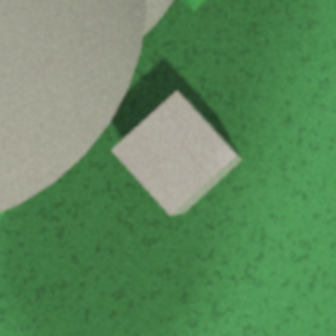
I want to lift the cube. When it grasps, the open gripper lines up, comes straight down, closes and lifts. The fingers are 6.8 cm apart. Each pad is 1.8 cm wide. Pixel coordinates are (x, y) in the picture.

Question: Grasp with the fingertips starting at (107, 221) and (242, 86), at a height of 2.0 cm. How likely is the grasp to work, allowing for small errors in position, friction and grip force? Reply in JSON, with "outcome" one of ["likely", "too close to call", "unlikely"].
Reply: {"outcome": "likely"}
